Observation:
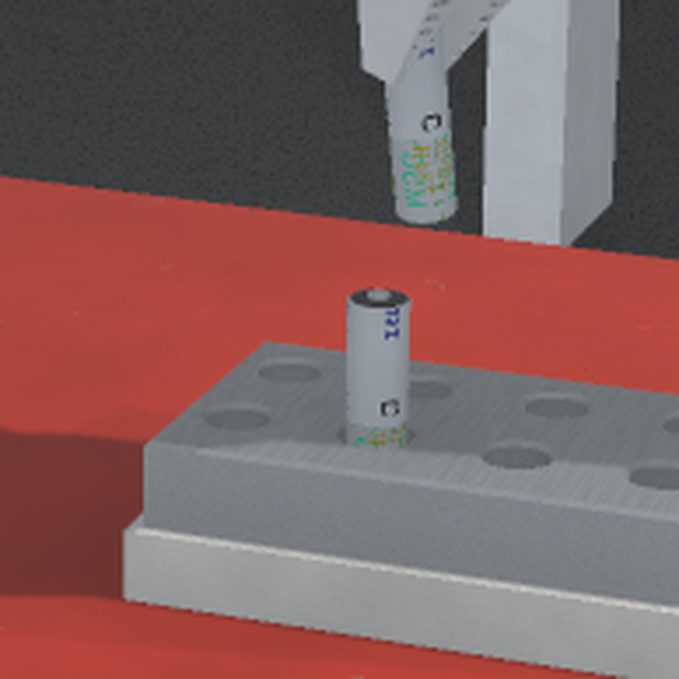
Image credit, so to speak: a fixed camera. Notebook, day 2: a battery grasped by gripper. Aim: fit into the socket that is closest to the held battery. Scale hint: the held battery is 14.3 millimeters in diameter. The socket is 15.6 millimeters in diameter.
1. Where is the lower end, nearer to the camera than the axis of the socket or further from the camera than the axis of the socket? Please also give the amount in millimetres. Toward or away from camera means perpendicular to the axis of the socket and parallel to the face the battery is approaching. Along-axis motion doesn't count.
Can't tell exactly from this view: probably between 8.0 mm nearer and 2.0 mm further. A closer look or another angle would help.
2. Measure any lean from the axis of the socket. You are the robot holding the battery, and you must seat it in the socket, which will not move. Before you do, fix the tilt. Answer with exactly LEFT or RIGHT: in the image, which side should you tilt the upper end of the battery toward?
RIGHT
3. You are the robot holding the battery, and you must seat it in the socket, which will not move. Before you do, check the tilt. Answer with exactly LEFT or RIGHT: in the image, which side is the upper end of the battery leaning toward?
LEFT
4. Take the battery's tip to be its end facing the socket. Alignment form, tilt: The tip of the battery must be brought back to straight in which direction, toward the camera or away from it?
The tip must be brought back 10.9° toward the camera.
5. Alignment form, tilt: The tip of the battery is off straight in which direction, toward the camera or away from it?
The tip is off straight by 10.9° away from the camera.
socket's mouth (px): (422, 386)
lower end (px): (426, 210)
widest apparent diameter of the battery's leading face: 61 px
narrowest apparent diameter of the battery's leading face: 28 px
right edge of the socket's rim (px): (454, 387)
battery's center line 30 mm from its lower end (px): (416, 95)
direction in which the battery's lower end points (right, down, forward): [0.06, 0.89, 0.46]
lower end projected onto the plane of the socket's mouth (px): (422, 388)
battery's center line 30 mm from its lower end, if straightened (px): (429, 86)
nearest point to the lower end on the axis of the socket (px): (426, 209)
